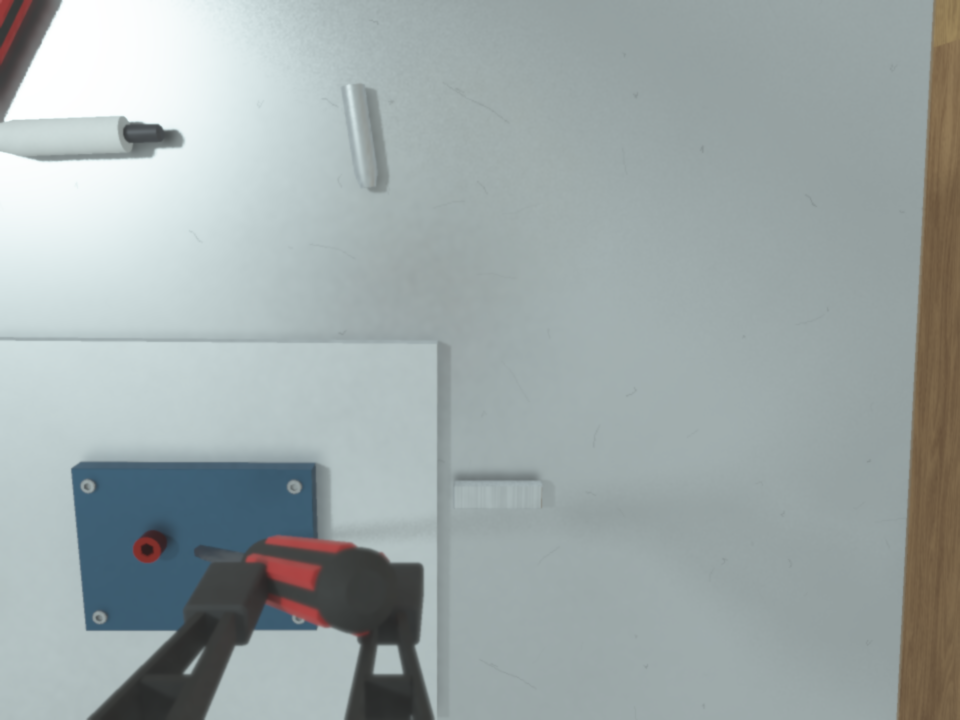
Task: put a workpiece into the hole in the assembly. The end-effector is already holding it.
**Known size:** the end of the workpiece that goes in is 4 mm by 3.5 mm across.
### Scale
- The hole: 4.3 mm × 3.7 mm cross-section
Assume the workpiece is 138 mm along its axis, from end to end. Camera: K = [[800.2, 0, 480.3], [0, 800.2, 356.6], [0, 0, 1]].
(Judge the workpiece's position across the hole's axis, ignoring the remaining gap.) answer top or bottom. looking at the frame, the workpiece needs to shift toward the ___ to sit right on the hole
bottom
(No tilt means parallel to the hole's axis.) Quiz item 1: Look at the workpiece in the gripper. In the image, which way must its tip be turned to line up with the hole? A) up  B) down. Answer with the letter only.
A
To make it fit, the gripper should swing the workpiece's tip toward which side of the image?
Right
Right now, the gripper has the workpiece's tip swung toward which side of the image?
Left
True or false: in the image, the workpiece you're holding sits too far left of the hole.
False
